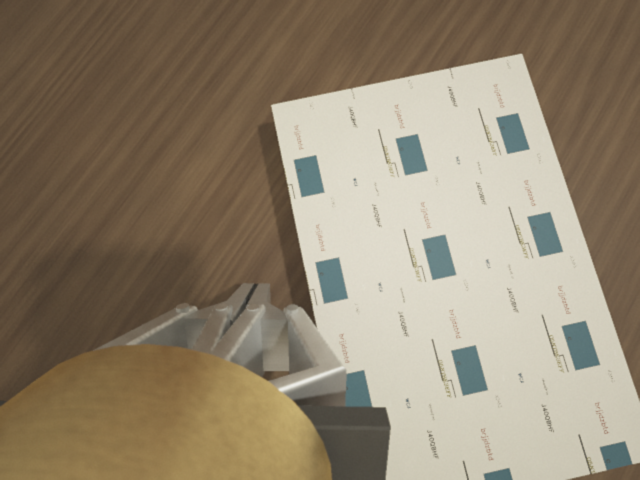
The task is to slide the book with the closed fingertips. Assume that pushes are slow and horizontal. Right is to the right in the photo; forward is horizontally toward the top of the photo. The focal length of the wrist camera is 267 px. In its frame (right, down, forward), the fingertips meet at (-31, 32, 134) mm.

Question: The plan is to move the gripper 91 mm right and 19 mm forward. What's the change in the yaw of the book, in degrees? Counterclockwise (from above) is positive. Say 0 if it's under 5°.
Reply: 0

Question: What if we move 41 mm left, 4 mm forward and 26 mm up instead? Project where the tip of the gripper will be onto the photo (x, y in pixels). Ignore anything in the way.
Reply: (140, 301)
